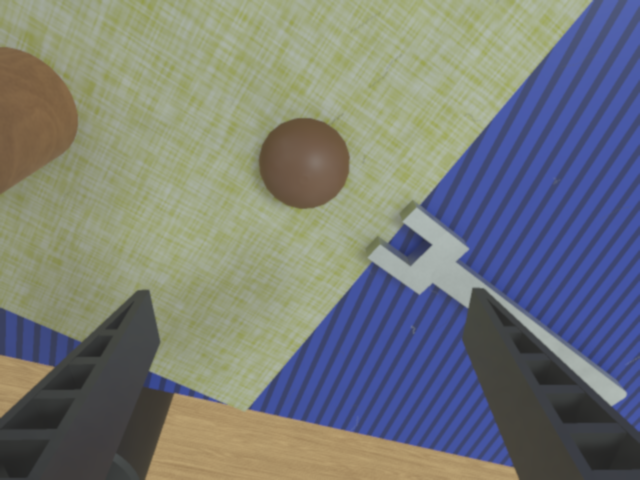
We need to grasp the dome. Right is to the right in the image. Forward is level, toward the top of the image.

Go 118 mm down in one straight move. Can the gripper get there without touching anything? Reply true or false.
false
